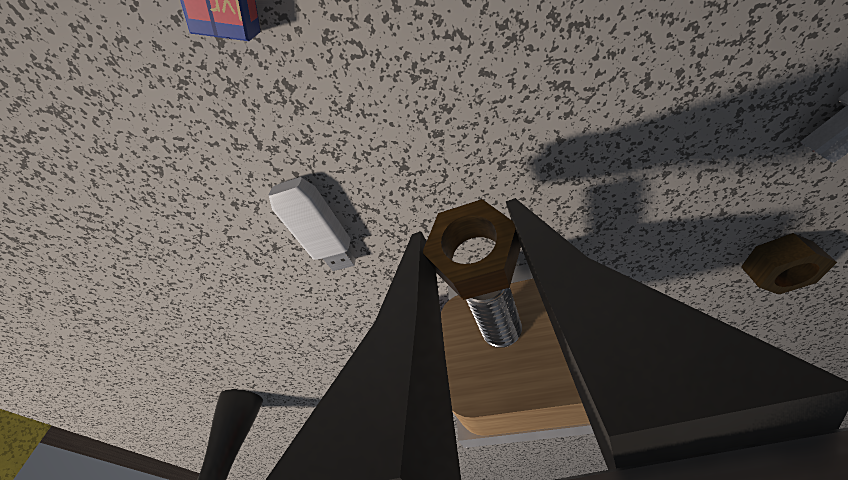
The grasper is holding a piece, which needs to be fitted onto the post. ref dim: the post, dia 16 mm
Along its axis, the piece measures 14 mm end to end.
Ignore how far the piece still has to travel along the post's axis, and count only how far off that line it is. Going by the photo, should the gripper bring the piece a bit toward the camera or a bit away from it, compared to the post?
A bit toward the camera, 4.6 mm.
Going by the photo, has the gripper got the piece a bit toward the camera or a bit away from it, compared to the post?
A bit away from the camera, 4.6 mm.
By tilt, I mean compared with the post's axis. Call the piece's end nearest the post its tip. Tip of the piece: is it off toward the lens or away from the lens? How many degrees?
Away from the lens, 13.3°
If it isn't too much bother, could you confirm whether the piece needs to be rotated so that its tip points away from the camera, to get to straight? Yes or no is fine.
No
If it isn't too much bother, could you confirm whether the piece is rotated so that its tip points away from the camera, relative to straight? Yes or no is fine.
Yes
